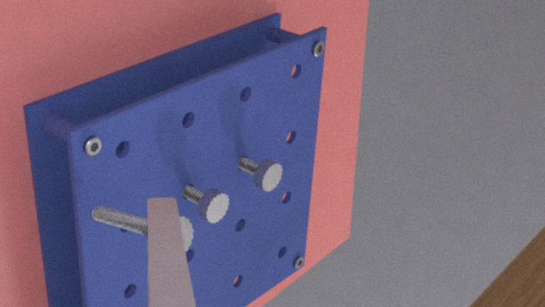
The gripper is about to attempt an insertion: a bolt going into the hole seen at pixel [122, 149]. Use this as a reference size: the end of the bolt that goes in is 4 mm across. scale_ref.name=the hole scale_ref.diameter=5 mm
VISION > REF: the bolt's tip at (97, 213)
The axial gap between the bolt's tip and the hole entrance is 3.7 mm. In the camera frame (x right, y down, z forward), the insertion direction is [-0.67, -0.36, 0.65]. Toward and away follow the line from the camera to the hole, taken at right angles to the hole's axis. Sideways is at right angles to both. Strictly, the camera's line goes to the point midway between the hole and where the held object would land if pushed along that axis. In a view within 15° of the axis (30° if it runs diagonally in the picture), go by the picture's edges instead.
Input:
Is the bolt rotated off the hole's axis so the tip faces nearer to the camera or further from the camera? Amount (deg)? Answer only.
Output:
Further, 11°

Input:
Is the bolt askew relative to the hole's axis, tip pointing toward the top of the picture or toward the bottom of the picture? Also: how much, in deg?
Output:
Down, 11°

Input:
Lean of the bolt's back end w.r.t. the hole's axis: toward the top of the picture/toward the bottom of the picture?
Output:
Up

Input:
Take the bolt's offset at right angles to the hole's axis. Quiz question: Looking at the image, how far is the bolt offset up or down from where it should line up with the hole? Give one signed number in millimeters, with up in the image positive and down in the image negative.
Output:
-18 mm

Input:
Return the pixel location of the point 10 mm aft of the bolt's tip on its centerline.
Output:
(120, 219)

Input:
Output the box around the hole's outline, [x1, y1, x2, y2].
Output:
[115, 140, 129, 158]

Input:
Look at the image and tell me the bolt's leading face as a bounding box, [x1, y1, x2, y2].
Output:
[91, 205, 103, 220]

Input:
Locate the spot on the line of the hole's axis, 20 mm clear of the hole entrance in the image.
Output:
(174, 177)

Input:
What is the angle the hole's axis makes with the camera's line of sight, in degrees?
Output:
47°

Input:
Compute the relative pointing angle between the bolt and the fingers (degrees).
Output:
42°

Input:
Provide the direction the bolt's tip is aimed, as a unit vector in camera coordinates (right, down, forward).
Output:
[-0.64, -0.11, 0.76]

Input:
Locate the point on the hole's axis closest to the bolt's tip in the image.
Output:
(131, 154)

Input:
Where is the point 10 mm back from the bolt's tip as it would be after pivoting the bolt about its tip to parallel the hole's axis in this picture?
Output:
(122, 229)

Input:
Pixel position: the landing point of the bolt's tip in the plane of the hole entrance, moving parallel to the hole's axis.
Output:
(89, 207)
